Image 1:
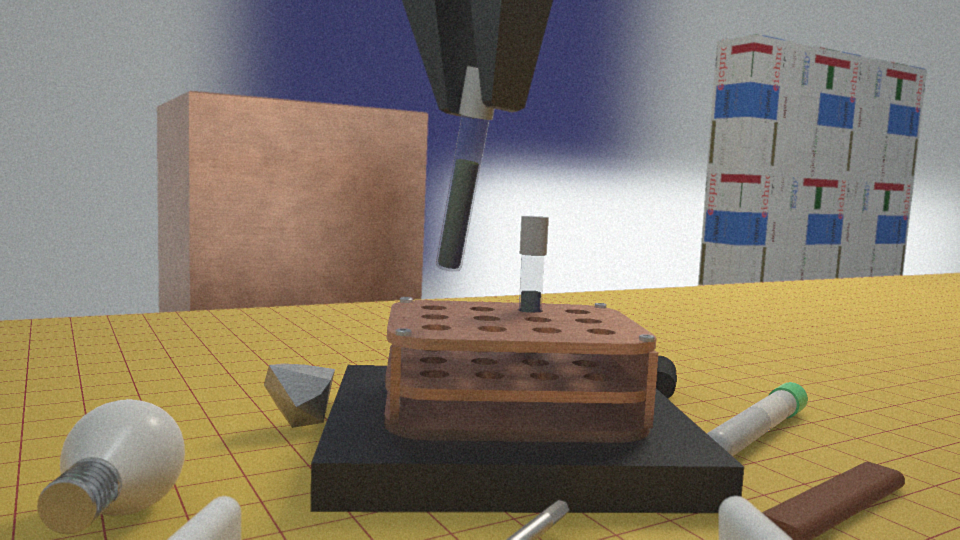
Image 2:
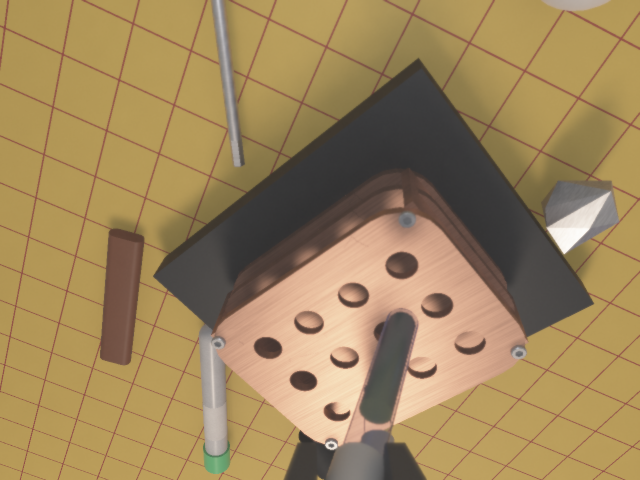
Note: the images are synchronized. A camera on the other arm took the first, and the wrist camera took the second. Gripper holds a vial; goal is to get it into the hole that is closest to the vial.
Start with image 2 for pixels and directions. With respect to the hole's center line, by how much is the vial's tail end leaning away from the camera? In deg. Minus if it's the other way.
-4

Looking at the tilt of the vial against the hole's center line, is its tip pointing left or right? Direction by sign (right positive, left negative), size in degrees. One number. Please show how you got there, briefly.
Tip at (403, 320)
50 mm back along its center line: (360, 459)
If it were straight, that would be at (411, 476)
The difference has a component of 49.8 px left
At about 5.02 px/mm, that's 49.8 / 5.02 = 9.9 mm
Its tail end leans asin(9.9 / 50) = 11° that way, so its tip points right
Answer: +11

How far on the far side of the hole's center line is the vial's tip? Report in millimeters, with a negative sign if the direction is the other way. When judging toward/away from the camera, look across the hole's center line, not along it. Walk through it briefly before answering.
Image 2: tip at (403, 320), hole at (401, 265)
Image 1: tip at (448, 267), hole at (436, 327)
Let g be the gap along the axis, d the offset away from image 2's camera, and s the offset to the right in image 2
s ≈ -0.6 mm
In image 2 it looks 15.1 mm out along the axis: 0.54 g + 0.84 d = 15.1
In image 1 it looks 20.0 mm out along the axis: 0.98 g + 0.17 d + 0.1 s = 20.0
Solving: g = 19.5 mm, d = 5.4 mm
Answer: +5.4

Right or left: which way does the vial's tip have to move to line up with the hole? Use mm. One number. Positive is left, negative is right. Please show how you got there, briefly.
Tip at (403, 320), hole at (401, 265)
Gap along the axis ≈ 19.6 mm
Pushed straight in, it lands at (400, 280)
Its miss has a component of 2.0 px left
Scale that way ≈ 3.33 px/mm
Offset = 2.0 / 3.33 = 0.6 mm
Answer: -0.6

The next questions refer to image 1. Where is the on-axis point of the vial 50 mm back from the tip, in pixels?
(475, 118)

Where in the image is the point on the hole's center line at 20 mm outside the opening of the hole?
(438, 267)

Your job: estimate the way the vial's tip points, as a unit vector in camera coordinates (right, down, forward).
[-0.18, 0.94, 0.27]

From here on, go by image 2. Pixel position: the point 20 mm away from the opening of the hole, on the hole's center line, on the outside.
(404, 305)

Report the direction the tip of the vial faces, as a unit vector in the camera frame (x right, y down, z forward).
[0.30, -0.45, 0.84]

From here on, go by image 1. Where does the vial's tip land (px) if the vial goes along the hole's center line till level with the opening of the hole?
(446, 325)
